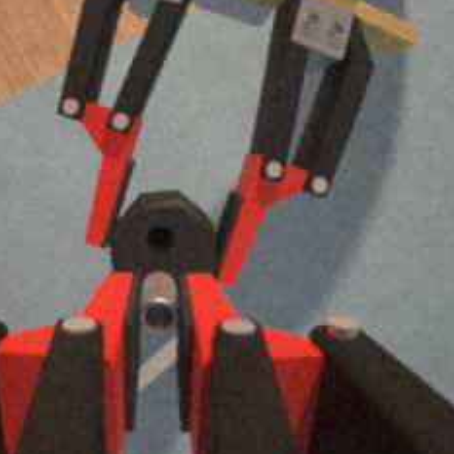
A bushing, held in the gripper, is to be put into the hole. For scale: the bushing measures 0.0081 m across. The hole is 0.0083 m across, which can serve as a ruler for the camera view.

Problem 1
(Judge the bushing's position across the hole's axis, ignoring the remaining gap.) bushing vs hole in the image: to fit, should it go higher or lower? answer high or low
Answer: high
